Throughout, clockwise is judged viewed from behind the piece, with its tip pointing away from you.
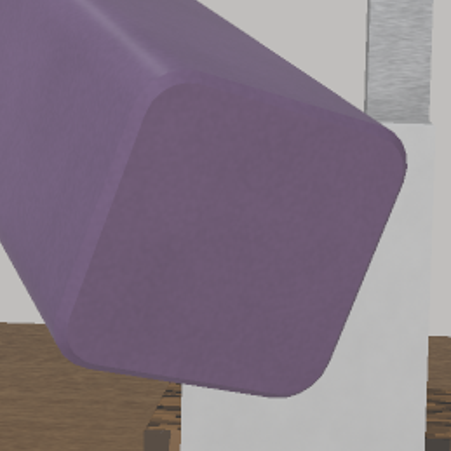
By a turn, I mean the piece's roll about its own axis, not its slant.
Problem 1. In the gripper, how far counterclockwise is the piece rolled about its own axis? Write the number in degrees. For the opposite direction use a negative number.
23
